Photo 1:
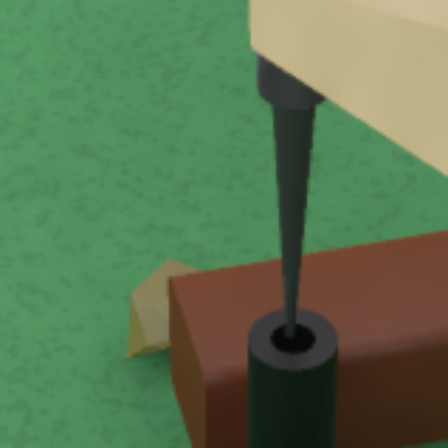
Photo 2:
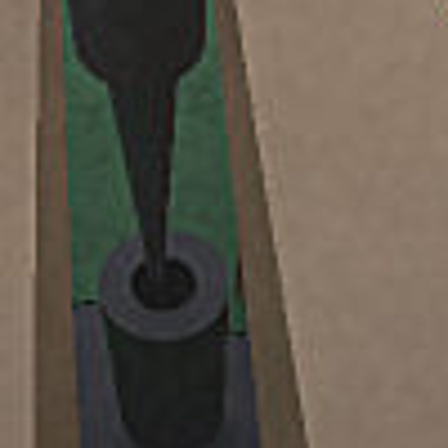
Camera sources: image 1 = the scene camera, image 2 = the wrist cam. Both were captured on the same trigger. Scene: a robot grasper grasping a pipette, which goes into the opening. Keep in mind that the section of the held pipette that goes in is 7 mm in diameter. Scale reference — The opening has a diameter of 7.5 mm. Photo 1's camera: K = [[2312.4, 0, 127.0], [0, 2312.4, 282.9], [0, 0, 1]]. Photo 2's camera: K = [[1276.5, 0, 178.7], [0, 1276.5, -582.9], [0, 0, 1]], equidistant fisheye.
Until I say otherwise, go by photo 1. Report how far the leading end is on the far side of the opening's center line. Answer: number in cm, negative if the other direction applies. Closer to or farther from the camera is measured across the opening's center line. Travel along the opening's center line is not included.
-0.06
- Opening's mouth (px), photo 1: (293, 338)
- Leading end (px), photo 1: (290, 334)
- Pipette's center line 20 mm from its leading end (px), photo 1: (291, 243)
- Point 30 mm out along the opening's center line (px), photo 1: (295, 199)
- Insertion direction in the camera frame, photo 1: [0.04, 0.74, 0.67]
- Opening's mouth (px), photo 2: (163, 283)
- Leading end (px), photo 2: (156, 277)
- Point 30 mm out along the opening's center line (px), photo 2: (155, 164)
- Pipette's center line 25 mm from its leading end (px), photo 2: (149, 179)
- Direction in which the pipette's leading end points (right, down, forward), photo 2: [0.02, 0.89, 0.46]
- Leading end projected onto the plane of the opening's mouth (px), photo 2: (157, 282)
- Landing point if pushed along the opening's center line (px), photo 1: (290, 341)
